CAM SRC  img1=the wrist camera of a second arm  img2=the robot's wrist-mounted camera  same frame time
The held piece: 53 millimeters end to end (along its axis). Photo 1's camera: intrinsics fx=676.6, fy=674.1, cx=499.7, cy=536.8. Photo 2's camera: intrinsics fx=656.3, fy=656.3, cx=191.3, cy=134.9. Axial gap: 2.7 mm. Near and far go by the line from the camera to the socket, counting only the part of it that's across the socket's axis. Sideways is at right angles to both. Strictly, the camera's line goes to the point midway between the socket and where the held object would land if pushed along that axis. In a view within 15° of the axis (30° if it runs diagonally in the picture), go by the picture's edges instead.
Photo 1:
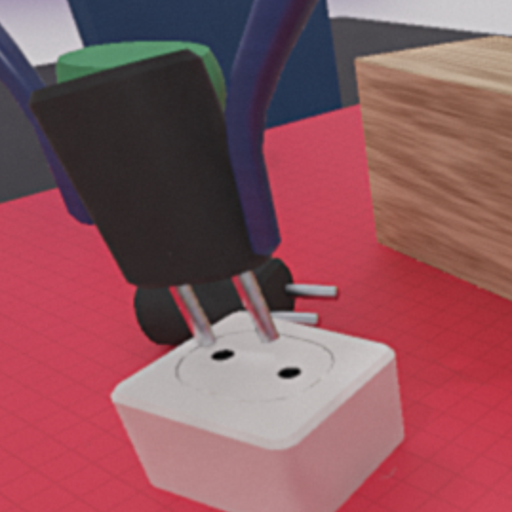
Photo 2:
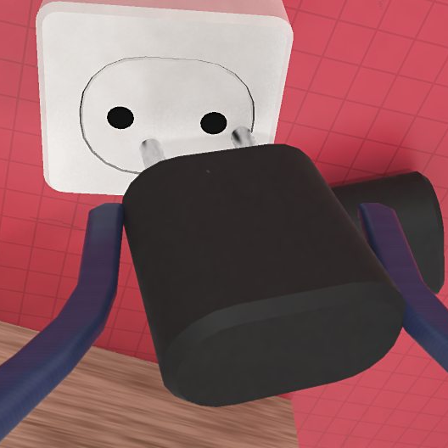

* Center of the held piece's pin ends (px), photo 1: (239,342)
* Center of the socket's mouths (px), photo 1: (255,363)
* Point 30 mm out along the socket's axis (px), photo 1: (217,228)
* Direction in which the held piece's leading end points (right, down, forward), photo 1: [0.21, 0.76, 0.62]
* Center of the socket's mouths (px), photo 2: (167,120)
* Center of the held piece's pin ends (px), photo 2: (195,140)
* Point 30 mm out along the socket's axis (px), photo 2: (165,218)
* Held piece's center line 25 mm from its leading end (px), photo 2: (231,221)
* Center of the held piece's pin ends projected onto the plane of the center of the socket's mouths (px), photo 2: (195,132)
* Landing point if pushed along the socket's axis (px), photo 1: (242,353)
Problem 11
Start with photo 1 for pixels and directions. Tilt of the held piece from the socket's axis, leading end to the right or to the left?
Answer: Right
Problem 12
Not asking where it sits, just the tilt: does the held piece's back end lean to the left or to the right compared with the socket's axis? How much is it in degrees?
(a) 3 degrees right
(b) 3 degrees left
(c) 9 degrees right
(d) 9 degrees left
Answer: d
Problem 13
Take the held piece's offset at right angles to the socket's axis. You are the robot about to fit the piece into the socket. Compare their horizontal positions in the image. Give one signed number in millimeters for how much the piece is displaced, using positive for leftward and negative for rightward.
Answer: +2.2 mm
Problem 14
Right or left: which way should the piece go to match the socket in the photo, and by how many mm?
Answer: Right, 2.2 mm
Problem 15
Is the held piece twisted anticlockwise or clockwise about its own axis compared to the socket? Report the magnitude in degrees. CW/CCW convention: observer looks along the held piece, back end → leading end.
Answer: 4 degrees anticlockwise
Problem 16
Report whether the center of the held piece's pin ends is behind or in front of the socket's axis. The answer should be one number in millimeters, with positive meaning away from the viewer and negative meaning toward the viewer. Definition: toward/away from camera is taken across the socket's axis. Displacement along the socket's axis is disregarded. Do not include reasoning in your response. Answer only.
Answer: 6.1
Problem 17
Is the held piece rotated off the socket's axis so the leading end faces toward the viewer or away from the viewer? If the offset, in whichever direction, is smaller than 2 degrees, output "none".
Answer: Toward
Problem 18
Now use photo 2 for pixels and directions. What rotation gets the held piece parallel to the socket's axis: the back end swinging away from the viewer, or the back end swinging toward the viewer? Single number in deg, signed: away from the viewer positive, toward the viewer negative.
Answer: -1
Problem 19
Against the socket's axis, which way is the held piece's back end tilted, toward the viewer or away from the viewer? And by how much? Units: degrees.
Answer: 1 degree away
